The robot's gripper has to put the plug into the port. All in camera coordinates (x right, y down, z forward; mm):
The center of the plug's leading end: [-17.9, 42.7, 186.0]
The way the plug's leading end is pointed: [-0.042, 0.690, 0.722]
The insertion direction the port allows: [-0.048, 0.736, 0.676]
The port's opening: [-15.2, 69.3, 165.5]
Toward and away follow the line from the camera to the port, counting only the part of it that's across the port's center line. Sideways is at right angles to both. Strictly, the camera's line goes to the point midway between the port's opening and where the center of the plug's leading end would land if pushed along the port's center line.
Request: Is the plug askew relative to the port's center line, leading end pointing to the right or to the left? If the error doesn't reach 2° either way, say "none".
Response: none

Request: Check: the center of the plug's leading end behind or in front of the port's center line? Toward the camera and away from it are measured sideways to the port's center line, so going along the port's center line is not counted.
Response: behind

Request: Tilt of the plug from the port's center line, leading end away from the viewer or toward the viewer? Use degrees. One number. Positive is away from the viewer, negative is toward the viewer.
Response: 4
